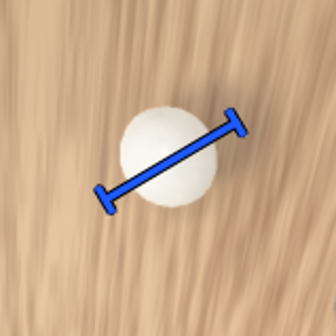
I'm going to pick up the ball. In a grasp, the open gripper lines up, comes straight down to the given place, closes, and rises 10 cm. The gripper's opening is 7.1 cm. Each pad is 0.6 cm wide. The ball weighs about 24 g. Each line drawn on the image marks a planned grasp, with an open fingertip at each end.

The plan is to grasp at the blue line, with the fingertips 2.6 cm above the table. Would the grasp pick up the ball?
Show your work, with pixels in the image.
Open fingertips: (105, 199) and (236, 122)
Way in: clear.
The fingers overlap it by 1.7 cm from their tips.
Width at the pads: 4.0 cm
Once gripped, the pads press on it about 10° from head-on.
Weight: about 24 g
Center of mass: (169, 157), 0.1 cm horizontally from the middle of where it's gripped
The pads can hold that.
Answer: Yes
